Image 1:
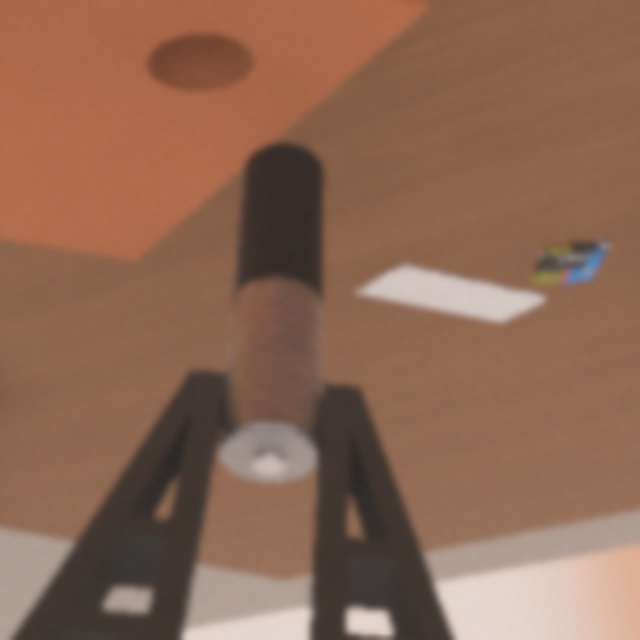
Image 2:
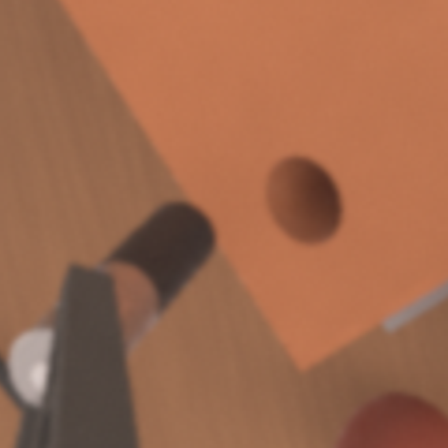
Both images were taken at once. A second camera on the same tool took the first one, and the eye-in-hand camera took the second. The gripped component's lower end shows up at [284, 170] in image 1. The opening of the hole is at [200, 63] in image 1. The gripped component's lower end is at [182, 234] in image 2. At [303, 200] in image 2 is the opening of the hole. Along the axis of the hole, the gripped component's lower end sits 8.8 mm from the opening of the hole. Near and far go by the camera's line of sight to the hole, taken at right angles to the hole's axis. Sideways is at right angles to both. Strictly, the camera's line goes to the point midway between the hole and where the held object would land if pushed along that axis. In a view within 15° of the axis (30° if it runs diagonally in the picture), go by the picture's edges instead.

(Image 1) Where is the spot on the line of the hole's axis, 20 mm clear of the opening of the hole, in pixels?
[210, 211]

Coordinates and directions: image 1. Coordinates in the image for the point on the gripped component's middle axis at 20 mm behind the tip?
[278, 286]

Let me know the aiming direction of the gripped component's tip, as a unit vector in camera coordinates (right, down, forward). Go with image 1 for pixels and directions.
[-0.01, -0.71, 0.70]

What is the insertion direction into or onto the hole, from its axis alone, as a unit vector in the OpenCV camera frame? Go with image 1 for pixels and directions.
[-0.11, -0.91, 0.41]

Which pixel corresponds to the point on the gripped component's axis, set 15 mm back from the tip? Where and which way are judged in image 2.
[144, 274]

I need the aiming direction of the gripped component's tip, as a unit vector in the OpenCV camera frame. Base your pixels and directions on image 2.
[0.36, -0.32, 0.88]

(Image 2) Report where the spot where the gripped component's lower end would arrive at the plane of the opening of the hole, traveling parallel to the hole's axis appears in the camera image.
[221, 216]

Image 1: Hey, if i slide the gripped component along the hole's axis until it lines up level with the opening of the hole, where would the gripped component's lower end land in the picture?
[278, 111]

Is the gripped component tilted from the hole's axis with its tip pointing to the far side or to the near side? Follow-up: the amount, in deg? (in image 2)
18 degrees to the far side

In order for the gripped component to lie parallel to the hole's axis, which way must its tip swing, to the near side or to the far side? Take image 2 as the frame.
Near side

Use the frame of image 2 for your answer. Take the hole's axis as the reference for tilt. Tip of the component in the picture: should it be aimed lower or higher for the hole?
lower

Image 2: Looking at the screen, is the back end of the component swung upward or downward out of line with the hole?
downward

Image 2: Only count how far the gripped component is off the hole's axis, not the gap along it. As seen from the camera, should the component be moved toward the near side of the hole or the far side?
near

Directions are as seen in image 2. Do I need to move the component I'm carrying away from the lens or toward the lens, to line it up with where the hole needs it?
I need to move it toward the lens.
